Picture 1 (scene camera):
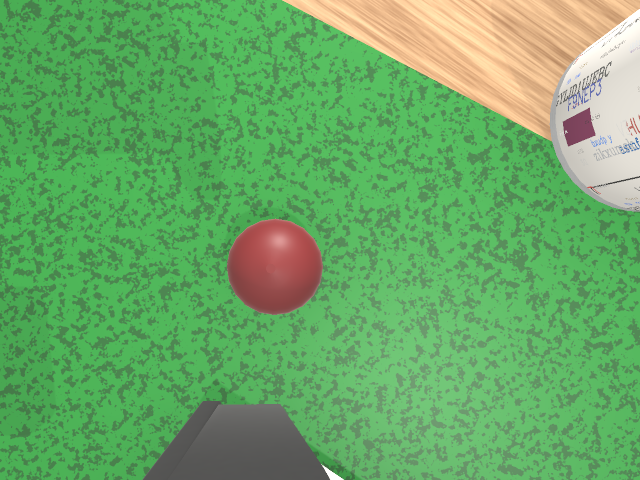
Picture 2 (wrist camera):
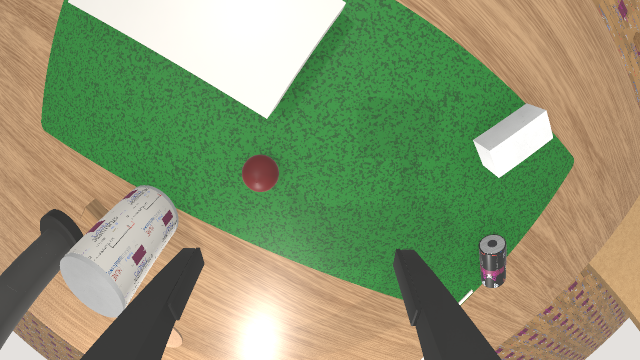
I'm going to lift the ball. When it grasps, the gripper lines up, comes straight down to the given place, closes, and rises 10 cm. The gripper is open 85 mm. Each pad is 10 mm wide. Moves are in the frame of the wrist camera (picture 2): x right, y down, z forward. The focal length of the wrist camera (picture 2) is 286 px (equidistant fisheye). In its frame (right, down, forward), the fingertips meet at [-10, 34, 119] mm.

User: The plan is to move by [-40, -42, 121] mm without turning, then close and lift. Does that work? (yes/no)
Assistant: yes
